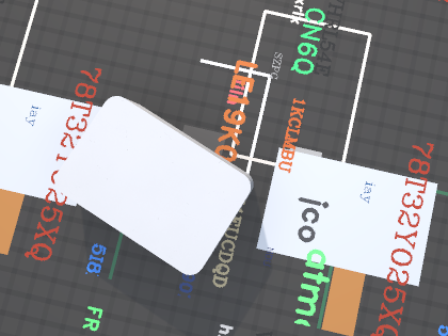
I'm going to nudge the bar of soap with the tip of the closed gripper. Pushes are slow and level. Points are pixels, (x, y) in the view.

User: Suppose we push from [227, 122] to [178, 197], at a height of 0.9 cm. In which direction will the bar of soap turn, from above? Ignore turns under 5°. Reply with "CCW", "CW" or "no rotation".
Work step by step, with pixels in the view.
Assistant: In the view, it goes mostly down.
The center of mass is at [159, 182].
The push's line passes right of the center of mass.
Pushing down, right of the center of mass, turns it clockwise.
Answer: CW
